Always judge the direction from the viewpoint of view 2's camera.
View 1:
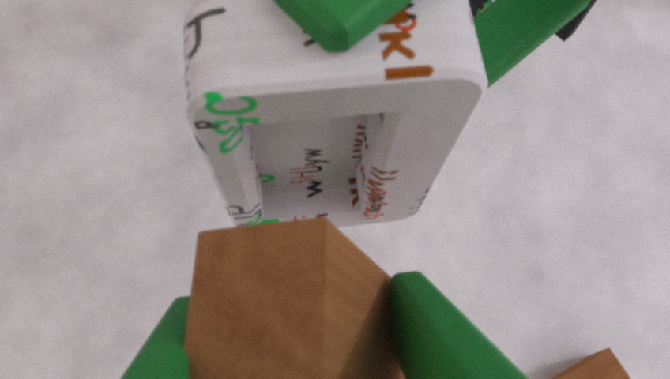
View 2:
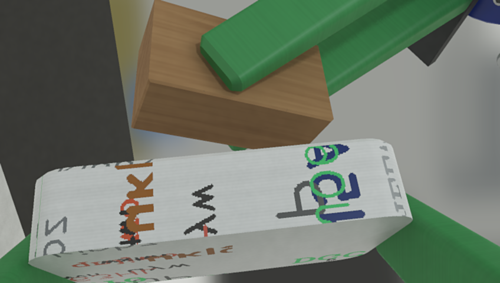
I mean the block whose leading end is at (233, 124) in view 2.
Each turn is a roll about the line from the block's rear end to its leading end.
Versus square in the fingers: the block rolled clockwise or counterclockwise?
clockwise
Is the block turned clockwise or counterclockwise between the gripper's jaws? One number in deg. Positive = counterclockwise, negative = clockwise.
-23
